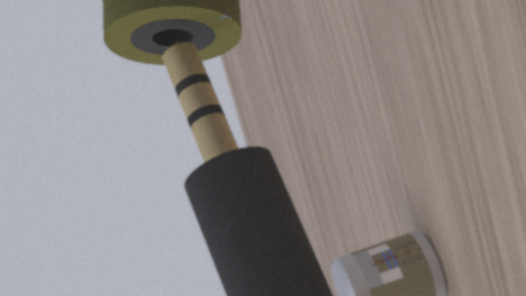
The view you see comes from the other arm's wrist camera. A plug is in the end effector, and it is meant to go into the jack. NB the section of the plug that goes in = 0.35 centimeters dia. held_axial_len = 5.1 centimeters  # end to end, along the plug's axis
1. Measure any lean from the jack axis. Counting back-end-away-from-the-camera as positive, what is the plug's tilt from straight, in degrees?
-7 degrees
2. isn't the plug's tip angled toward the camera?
no
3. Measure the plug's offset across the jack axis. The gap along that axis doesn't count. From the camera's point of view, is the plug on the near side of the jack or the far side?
The near side.
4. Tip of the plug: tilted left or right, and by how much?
Left by 17°
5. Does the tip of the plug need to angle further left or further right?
Further right
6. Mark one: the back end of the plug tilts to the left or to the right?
right
